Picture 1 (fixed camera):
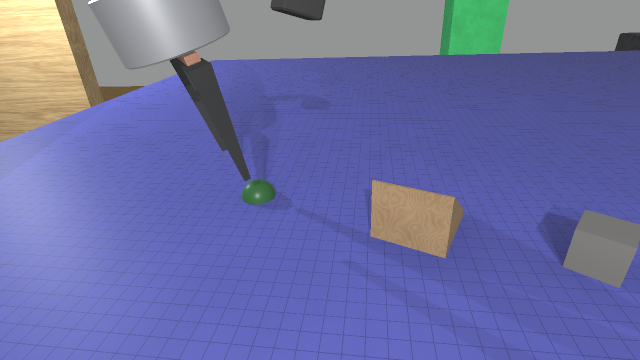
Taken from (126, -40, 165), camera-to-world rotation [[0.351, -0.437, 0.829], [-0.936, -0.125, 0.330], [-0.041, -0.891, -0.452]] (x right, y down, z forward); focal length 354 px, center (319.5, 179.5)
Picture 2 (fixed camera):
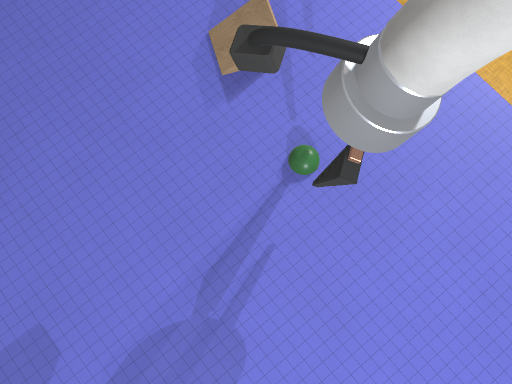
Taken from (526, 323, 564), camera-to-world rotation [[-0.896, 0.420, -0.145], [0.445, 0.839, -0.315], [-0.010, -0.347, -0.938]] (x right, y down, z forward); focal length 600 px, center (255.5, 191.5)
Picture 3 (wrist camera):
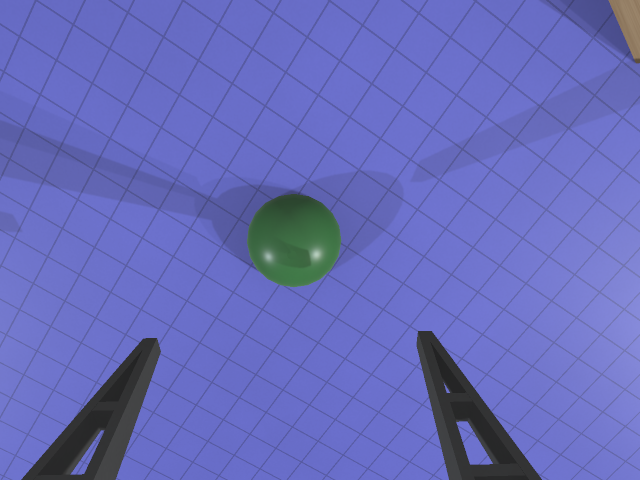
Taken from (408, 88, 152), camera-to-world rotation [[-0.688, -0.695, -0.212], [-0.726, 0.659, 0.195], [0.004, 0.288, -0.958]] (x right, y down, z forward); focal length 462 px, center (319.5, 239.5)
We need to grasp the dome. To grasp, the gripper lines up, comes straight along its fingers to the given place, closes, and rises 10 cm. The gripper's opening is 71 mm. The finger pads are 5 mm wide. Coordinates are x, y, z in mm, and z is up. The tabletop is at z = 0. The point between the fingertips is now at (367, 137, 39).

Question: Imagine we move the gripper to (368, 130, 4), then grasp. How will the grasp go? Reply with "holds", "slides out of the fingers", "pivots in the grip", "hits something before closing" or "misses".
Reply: slides out of the fingers

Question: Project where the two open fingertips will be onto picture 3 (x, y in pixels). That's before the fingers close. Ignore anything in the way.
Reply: (203, 280) and (410, 274)

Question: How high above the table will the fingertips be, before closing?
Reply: 4 mm

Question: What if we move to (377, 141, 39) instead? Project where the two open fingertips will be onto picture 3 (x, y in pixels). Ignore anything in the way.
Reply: (122, 329) and (383, 323)

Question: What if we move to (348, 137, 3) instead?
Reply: (232, 328) and (430, 323)

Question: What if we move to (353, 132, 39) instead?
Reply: (209, 365) and (463, 359)

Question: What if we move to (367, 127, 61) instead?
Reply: (156, 366) and (473, 358)

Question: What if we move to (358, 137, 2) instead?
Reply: (213, 310) and (413, 305)
